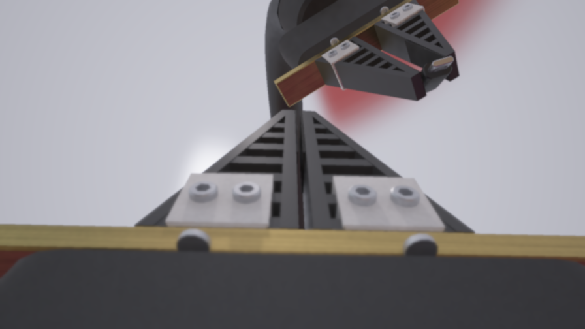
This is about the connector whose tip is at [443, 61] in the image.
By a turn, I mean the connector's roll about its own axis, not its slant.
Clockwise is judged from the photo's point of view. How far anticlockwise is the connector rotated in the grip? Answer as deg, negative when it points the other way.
-15
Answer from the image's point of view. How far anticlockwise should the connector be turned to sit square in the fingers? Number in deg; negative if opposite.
15
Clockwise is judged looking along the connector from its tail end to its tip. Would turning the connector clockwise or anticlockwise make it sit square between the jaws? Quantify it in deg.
15° clockwise
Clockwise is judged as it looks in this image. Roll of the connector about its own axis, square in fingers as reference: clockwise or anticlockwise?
clockwise
